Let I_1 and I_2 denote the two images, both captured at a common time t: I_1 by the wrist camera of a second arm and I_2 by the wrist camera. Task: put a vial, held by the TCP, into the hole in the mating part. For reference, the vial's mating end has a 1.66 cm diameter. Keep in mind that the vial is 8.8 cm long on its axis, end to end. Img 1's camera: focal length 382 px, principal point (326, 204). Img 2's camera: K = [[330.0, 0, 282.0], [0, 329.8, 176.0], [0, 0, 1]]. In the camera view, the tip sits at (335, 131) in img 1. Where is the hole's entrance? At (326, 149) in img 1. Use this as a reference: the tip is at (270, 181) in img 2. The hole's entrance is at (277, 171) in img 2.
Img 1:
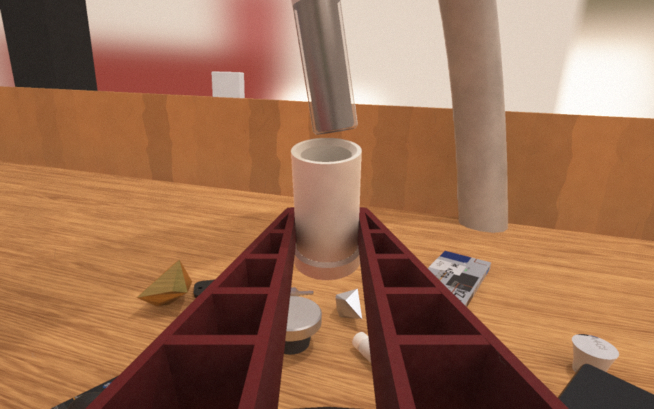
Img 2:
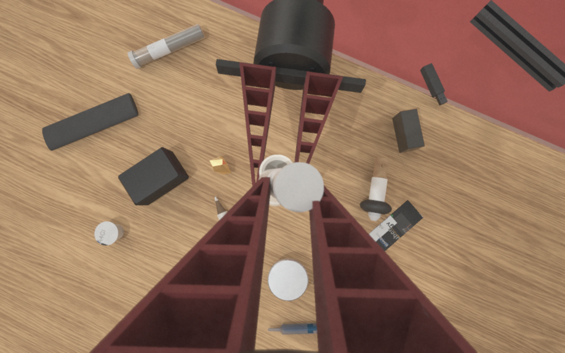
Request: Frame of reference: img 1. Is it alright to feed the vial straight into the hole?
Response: Not yet. Swing the vial's back end 9° right and 16° closer to the camera, pivoting on its tip. Move the vial 3.4 mm left and 8.8 mm closer to the camera. Then slide it straight in.
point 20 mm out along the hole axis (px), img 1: (325, 92)
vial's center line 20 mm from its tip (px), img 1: (327, 74)
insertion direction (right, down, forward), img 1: [0.01, 0.87, 0.49]
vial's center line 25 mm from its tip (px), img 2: (276, 182)
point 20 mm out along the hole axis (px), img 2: (278, 161)
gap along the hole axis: 3.8 mm
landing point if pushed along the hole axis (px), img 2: (270, 183)
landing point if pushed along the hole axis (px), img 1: (335, 141)
